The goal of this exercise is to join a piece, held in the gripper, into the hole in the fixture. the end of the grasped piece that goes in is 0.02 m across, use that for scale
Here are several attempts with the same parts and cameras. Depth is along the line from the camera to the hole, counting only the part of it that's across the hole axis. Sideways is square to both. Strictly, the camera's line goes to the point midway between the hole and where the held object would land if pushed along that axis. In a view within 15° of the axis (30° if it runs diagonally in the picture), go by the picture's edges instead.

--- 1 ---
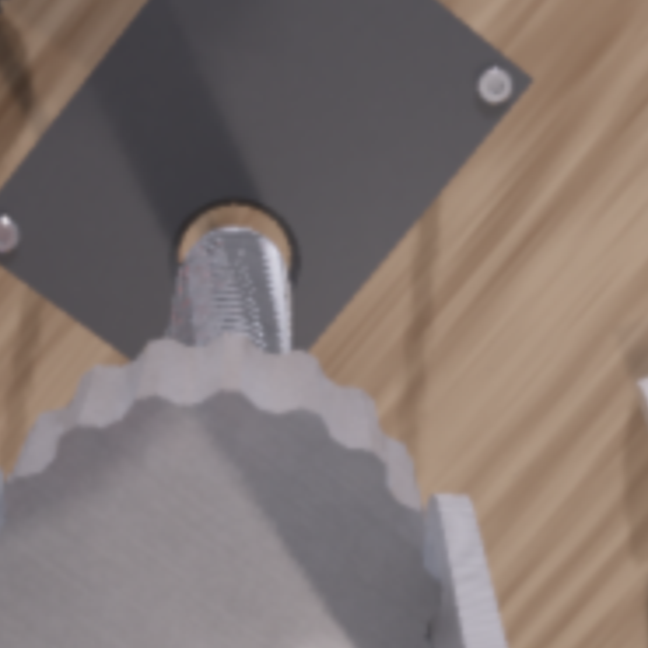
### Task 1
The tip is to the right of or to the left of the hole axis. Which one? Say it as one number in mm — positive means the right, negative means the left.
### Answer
0.0
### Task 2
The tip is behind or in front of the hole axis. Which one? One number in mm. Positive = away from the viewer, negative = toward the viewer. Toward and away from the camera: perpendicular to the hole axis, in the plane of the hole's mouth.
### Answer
0.0
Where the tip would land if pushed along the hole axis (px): (234, 262)

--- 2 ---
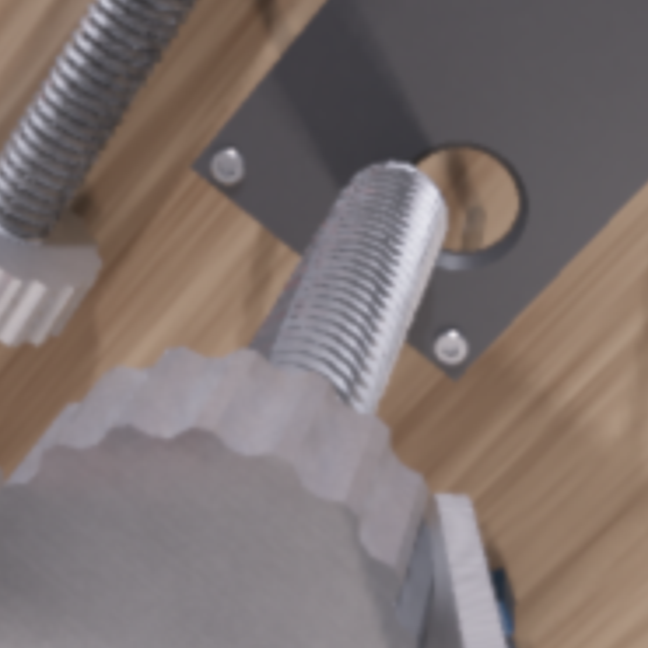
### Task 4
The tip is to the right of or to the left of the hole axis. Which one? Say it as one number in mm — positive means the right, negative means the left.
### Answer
-11.2
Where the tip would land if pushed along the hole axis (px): (399, 197)

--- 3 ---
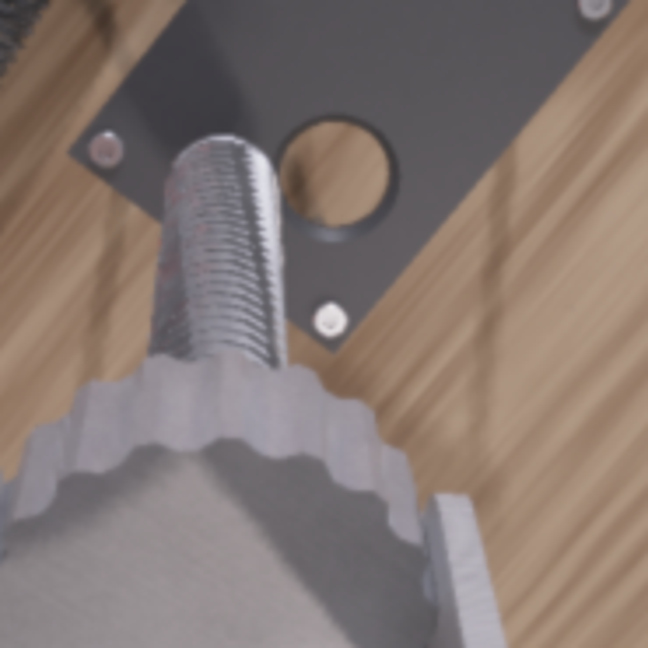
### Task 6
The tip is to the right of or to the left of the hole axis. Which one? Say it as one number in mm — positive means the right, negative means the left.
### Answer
-21.0
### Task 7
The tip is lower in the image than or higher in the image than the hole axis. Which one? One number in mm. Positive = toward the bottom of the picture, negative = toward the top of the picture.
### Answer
-2.6
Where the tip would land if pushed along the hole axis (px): (224, 166)

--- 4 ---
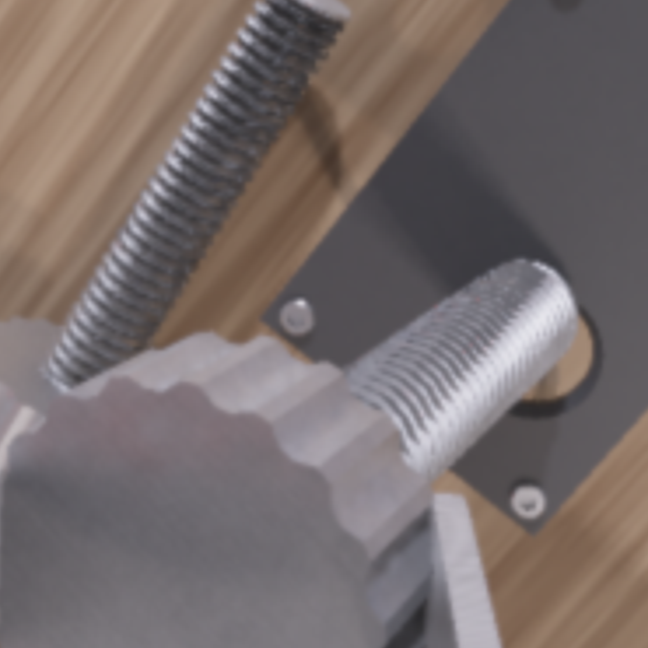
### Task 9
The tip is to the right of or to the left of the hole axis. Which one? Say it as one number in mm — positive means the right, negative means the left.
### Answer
-2.7
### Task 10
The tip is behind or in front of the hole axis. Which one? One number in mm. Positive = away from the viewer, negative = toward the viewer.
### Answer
-8.1
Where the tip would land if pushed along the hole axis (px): (527, 308)

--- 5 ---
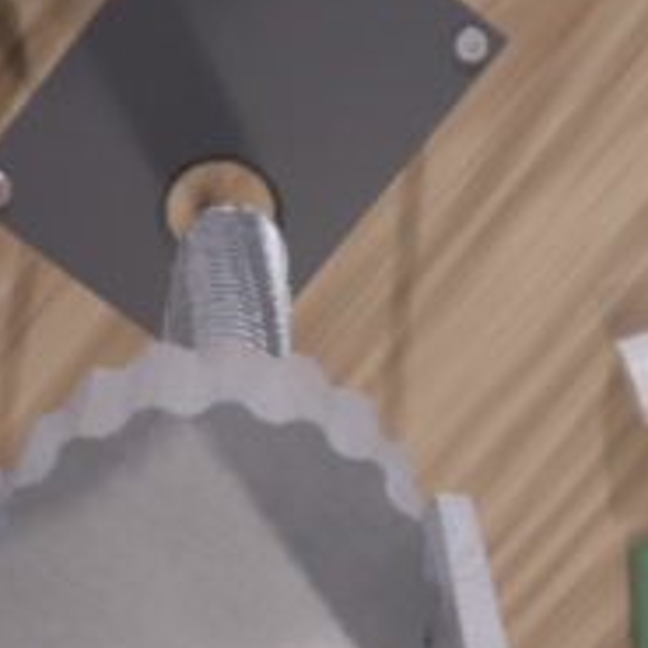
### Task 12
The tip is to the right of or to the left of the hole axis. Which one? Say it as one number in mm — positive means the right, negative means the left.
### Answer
+2.8
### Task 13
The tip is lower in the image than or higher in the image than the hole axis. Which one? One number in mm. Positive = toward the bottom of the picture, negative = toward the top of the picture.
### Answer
+2.0
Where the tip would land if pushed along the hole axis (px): (234, 226)

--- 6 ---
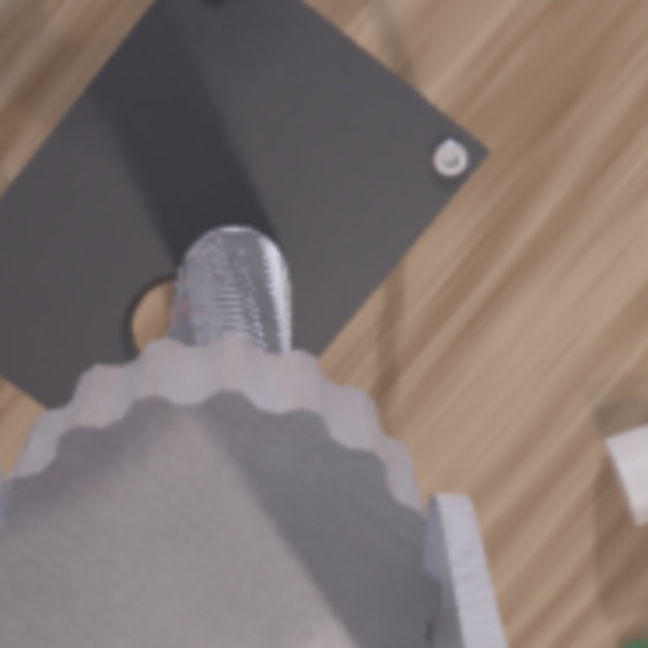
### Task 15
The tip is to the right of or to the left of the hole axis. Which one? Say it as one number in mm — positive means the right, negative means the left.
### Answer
+7.1
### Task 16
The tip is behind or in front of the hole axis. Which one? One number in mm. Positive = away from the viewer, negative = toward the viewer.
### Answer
-13.5
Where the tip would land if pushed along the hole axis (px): (234, 270)

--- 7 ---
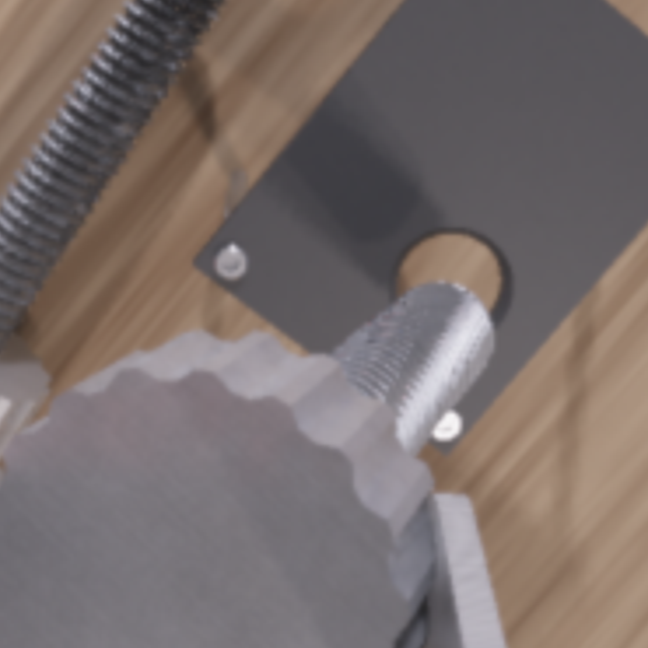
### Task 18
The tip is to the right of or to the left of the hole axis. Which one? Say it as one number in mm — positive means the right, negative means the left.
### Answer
-4.7
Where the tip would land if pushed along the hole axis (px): (427, 294)

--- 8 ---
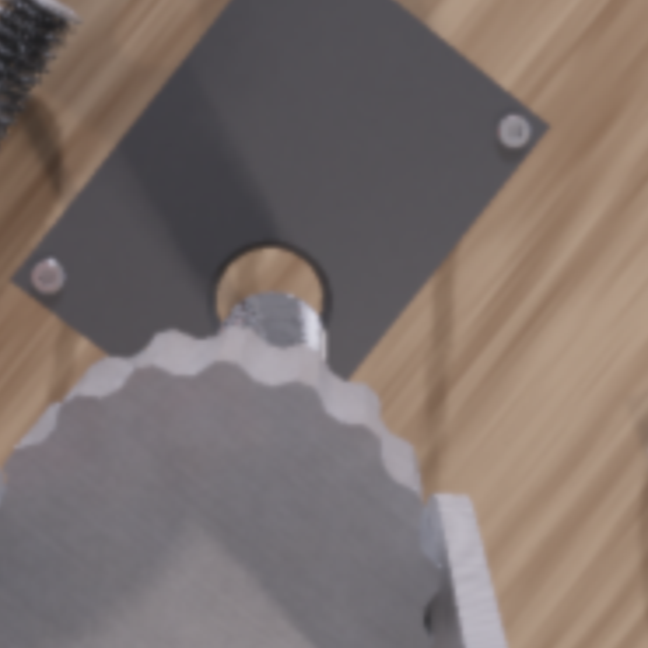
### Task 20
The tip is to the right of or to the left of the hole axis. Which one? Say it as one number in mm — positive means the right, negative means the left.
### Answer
+0.1
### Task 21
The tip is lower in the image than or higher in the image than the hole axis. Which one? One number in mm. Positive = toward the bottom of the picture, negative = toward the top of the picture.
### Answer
+3.8
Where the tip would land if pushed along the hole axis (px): (270, 321)
